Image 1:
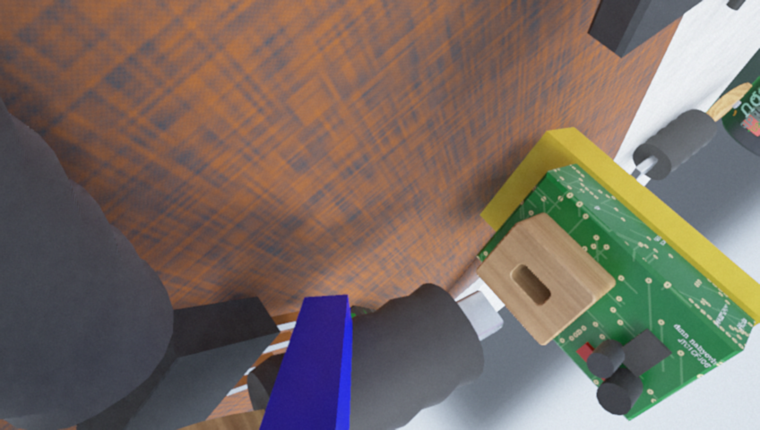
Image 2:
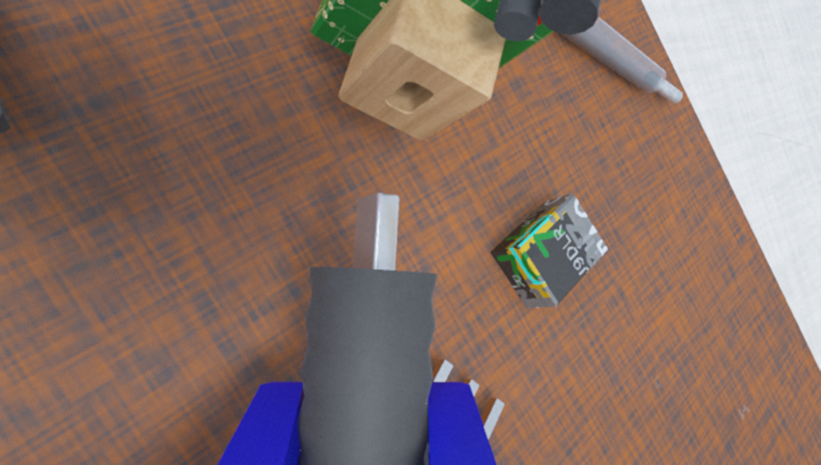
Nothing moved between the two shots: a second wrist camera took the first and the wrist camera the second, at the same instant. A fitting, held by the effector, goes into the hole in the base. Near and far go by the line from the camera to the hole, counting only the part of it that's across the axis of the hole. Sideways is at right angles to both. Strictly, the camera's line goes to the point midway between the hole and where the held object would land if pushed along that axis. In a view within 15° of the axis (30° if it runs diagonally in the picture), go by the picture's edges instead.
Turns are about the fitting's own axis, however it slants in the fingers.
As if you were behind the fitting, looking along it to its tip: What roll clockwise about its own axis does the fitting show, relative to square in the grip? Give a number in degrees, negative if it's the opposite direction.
+31
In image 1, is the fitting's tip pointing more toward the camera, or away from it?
Away
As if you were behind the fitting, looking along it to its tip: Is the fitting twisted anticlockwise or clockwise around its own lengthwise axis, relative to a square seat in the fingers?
Clockwise
